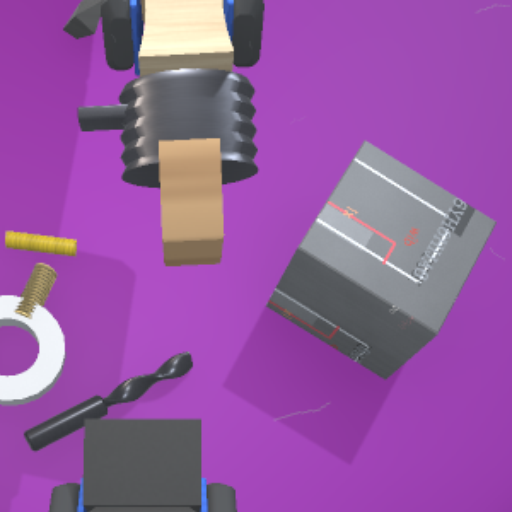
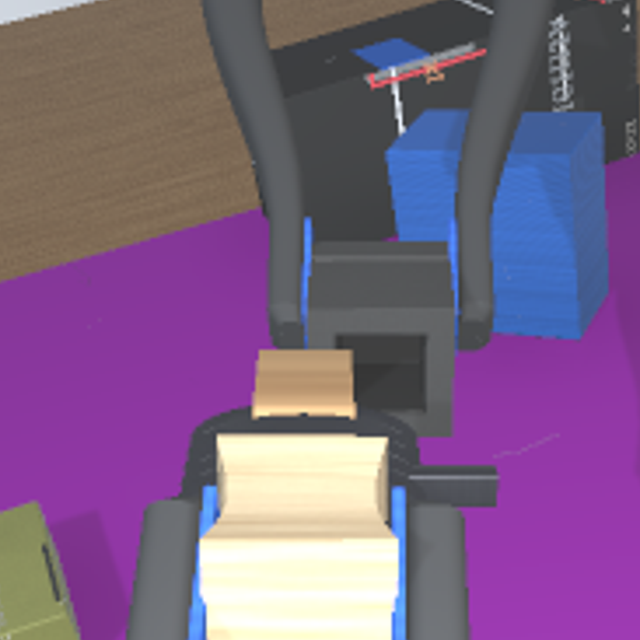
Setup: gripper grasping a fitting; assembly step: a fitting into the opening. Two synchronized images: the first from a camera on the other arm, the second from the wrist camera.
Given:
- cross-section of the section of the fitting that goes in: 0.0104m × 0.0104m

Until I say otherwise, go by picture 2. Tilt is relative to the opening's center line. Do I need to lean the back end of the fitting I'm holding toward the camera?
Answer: No.
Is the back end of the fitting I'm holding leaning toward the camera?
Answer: Yes.
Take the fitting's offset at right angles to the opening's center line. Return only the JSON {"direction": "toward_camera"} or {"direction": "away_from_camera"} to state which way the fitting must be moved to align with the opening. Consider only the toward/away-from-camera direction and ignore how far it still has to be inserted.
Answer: {"direction": "away_from_camera"}
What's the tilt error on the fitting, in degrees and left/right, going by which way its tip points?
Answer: 2° left
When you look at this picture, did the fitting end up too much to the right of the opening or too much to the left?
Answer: left
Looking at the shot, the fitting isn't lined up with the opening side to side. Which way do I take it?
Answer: Right
